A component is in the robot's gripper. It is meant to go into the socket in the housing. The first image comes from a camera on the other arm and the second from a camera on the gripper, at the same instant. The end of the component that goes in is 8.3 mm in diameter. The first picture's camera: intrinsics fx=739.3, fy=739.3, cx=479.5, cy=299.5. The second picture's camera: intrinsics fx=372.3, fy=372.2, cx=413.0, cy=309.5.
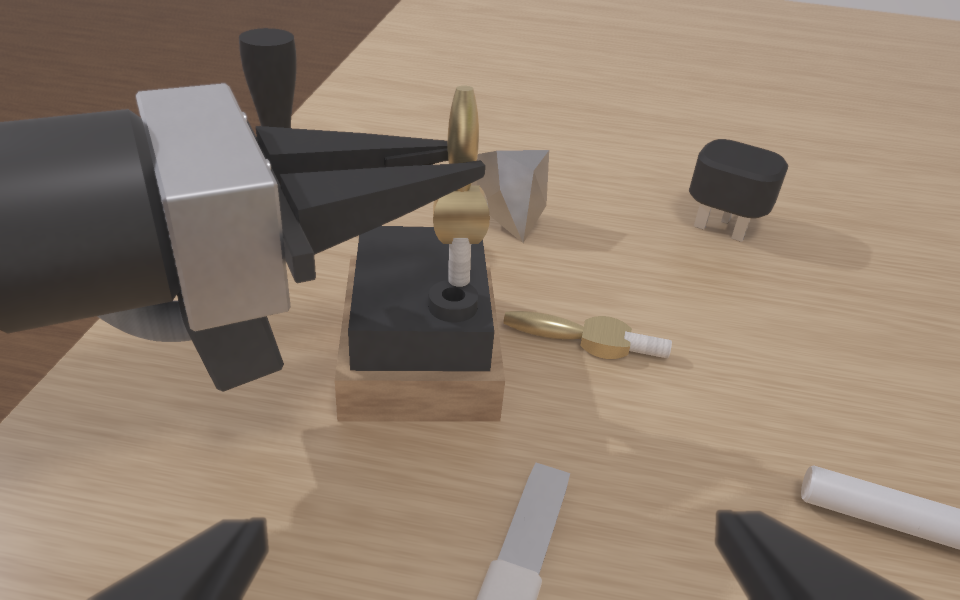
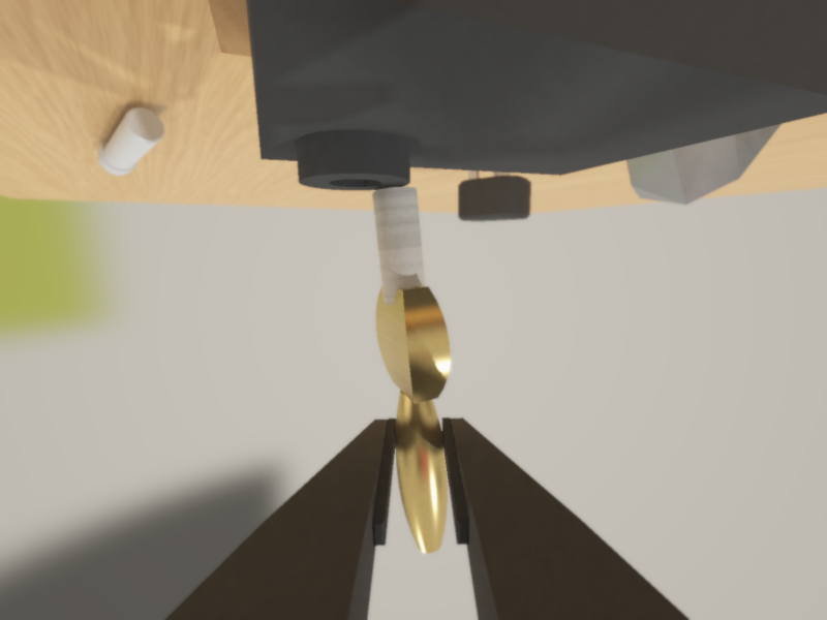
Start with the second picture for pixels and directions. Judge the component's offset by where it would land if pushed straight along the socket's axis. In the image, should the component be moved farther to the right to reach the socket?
No
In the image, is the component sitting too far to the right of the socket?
Yes
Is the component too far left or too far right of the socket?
right
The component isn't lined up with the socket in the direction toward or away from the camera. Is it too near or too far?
Too far
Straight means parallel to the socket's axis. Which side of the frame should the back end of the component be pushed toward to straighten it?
Left
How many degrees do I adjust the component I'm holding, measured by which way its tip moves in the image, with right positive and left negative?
4°
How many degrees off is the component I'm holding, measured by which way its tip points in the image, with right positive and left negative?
-4°
